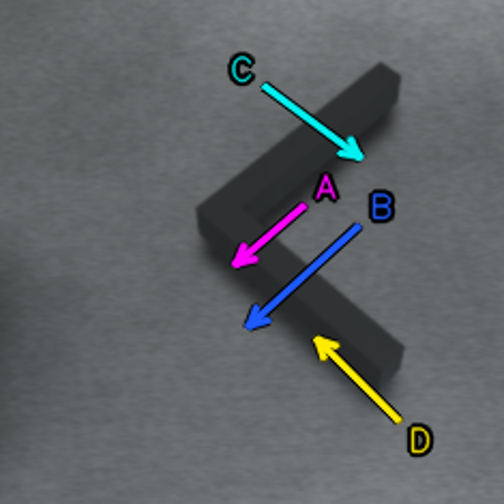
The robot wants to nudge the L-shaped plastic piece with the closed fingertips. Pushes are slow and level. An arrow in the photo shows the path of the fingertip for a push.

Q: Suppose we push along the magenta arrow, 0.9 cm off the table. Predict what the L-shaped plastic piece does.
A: It slides along with almost no turn.
